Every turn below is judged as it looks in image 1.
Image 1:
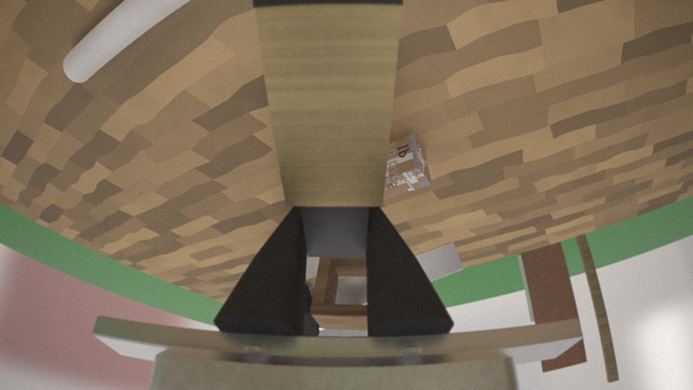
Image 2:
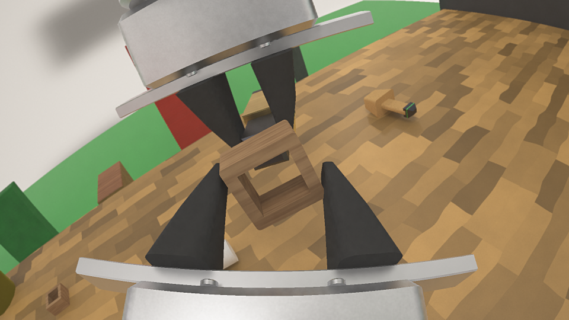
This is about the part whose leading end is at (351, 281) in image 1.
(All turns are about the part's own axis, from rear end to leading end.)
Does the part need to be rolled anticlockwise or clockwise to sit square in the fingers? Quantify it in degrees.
anticlockwise, 26°

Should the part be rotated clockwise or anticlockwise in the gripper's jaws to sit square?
anticlockwise

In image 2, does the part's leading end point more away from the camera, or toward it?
away
